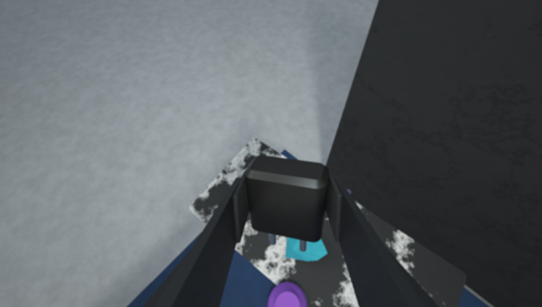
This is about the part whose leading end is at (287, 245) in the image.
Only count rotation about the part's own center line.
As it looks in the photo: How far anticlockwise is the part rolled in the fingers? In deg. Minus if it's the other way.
-15
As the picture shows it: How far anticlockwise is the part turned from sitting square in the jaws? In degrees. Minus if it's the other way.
-15
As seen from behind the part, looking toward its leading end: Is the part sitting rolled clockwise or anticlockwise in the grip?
clockwise
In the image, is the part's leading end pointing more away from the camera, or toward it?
away
